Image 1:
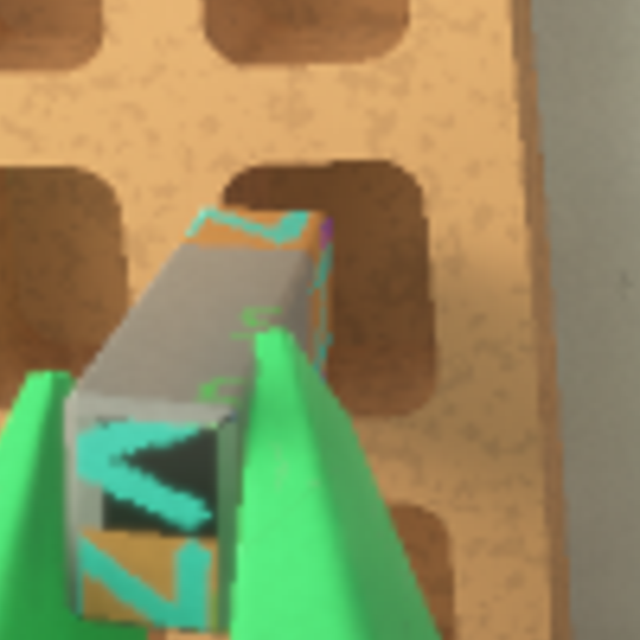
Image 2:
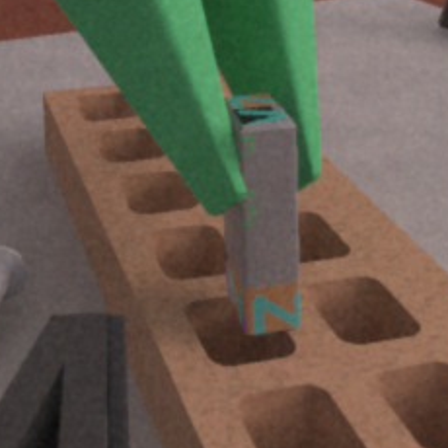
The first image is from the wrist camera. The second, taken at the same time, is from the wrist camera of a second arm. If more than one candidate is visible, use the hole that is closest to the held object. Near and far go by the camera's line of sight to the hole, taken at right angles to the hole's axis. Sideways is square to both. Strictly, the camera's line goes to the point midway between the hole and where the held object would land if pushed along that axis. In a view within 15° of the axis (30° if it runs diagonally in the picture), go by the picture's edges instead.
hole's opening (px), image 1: [328, 293]
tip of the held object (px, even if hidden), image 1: [265, 301]
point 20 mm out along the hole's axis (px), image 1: [275, 387]
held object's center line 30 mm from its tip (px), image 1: [181, 461]
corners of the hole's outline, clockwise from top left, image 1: [215, 165], [422, 156], [442, 415], [238, 419]
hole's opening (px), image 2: [238, 327]
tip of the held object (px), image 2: [262, 312]
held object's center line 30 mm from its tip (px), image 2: [257, 158]
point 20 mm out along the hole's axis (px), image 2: [239, 226]
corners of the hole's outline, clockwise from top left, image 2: [179, 302], [259, 290], [303, 354], [214, 369]
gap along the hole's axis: 2.5 mm
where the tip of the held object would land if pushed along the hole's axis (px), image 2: [262, 325]
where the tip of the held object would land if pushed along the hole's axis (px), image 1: [272, 290]
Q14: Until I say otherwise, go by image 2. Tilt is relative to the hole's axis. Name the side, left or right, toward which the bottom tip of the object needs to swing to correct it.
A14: left
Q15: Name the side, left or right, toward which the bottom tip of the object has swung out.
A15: right
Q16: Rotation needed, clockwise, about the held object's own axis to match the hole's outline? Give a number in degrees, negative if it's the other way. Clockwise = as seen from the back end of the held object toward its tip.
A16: -5
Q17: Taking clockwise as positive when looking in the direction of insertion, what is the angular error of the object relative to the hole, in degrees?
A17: 5°
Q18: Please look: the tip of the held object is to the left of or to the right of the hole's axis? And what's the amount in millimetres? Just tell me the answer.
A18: right, 4.3 mm
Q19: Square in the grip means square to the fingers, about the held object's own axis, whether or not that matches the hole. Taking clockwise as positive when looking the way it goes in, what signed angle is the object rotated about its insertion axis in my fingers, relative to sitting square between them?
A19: 17°
